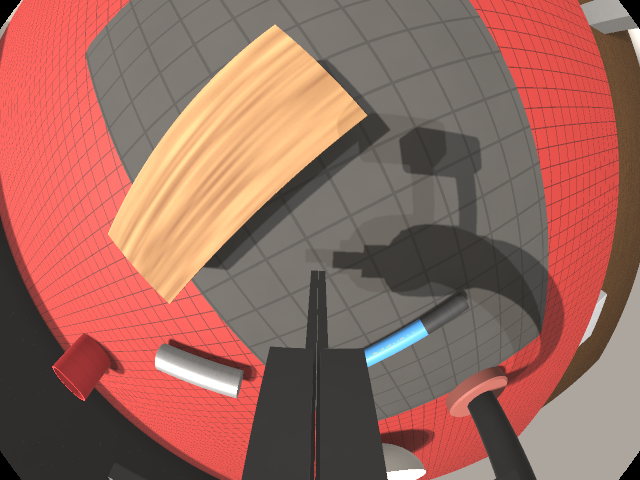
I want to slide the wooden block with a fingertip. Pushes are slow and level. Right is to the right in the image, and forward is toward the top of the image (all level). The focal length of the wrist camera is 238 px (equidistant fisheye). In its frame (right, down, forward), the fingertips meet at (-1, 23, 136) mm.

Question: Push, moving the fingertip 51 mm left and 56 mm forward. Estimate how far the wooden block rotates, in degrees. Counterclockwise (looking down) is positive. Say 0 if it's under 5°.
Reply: 0

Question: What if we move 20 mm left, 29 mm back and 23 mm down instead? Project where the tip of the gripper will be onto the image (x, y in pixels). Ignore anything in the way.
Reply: (291, 298)
